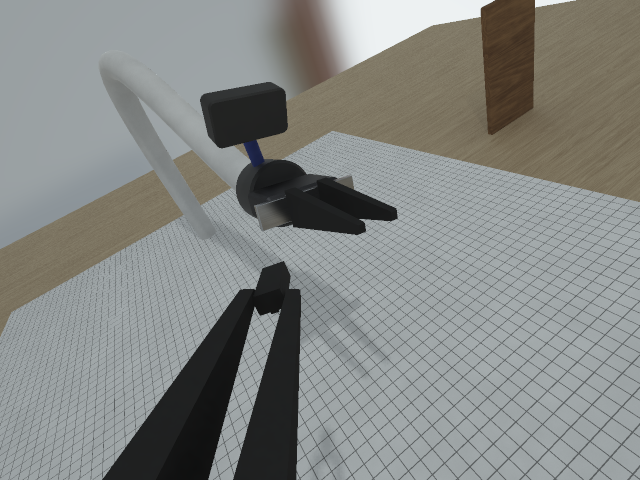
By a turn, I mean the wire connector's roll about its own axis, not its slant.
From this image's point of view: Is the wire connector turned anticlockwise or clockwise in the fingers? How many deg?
Anticlockwise, 20°
